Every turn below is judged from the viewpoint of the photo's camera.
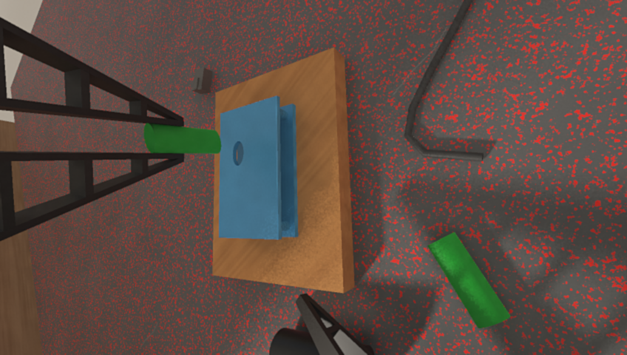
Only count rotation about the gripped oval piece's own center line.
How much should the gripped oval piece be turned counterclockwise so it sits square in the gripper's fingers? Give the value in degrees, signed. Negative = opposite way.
-20
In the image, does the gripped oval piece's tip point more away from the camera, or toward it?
Away
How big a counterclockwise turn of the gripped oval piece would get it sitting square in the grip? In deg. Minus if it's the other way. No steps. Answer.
-20
